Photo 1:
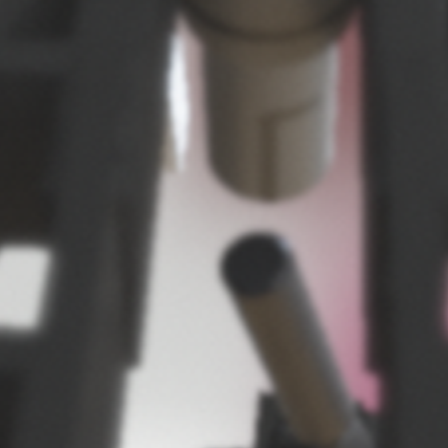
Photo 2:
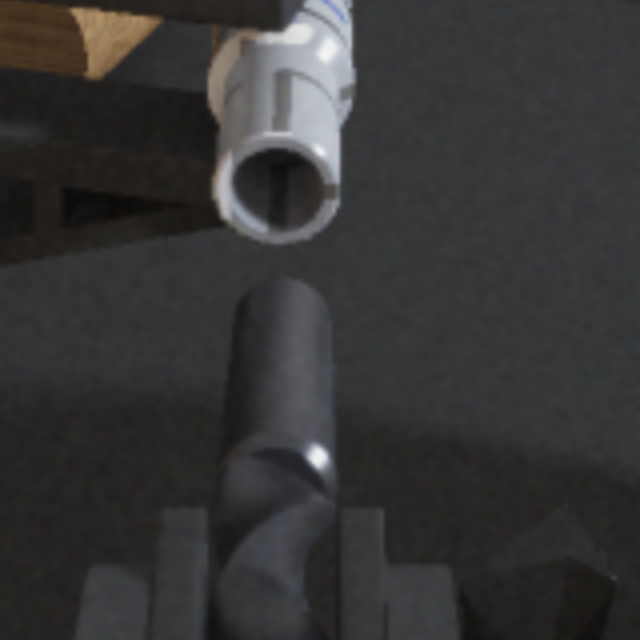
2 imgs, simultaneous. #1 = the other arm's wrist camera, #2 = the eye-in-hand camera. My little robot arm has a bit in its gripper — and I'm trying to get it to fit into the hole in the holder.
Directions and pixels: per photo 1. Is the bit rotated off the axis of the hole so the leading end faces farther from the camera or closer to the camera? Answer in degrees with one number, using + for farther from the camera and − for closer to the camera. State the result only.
1

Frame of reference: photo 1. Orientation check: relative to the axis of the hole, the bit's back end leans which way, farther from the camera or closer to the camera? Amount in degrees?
1° closer

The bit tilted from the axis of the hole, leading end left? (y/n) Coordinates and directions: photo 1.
yes

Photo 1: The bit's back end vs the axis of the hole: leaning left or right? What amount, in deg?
12° right

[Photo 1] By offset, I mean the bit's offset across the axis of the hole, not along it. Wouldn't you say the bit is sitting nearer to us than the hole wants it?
No

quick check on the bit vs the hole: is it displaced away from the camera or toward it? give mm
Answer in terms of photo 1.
away from the camera, 0.9 mm
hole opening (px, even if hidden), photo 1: (269, 152)
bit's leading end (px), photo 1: (254, 259)
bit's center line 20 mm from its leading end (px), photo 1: (295, 354)
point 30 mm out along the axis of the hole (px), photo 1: (269, 315)
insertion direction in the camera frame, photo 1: [0.01, -0.61, -0.79]
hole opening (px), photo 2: (277, 191)
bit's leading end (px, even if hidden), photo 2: (282, 322)
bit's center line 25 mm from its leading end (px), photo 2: (278, 436)
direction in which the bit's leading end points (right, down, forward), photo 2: [-0.01, -0.20, 0.98]
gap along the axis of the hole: 20.2 mm
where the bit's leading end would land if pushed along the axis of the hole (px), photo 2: (285, 206)
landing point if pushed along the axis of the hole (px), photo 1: (252, 144)

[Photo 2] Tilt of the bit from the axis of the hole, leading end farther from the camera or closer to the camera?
farther

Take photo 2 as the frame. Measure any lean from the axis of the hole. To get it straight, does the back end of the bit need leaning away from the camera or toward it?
Away from the camera

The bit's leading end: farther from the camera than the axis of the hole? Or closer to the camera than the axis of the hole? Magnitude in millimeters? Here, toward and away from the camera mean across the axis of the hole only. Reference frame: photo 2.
1.5 mm farther

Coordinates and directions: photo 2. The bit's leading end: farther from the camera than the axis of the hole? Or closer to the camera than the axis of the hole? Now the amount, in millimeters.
1.5 mm farther
